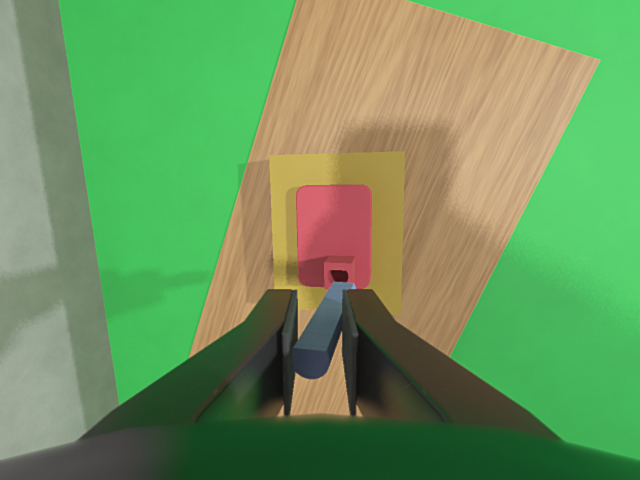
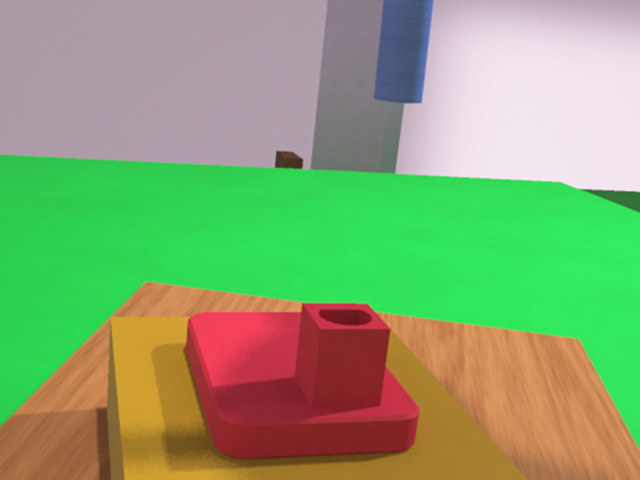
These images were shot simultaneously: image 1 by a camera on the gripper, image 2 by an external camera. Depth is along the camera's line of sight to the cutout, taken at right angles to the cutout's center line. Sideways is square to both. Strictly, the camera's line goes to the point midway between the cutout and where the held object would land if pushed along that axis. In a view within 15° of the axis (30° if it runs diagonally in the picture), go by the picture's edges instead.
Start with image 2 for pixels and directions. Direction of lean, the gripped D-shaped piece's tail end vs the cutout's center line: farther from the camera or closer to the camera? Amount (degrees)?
Farther, 0.3 degrees
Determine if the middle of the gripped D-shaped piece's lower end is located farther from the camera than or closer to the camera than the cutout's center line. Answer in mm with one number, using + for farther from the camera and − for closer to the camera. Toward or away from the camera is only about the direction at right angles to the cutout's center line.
12
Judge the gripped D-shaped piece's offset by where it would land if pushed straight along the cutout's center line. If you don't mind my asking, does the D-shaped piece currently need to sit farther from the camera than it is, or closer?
closer
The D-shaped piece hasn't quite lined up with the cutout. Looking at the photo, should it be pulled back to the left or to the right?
It should be pulled back to the left.
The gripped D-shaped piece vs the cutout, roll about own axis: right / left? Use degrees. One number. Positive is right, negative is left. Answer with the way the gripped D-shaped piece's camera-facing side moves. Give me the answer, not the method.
-0.8
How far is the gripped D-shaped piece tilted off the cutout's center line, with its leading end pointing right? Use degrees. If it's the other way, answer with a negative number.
1.2
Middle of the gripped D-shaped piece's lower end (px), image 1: (343, 289)
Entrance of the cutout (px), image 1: (337, 276)
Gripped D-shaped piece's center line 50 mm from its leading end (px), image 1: (322, 334)
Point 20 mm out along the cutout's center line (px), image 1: (332, 286)
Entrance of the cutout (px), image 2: (345, 315)
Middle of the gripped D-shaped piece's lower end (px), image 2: (397, 100)
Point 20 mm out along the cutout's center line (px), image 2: (354, 236)
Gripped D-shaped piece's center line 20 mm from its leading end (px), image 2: (406, 14)
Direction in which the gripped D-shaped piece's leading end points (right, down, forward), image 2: [-0.08, 0.96, 0.26]
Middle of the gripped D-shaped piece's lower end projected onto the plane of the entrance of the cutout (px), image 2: (371, 302)
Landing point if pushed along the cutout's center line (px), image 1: (353, 262)
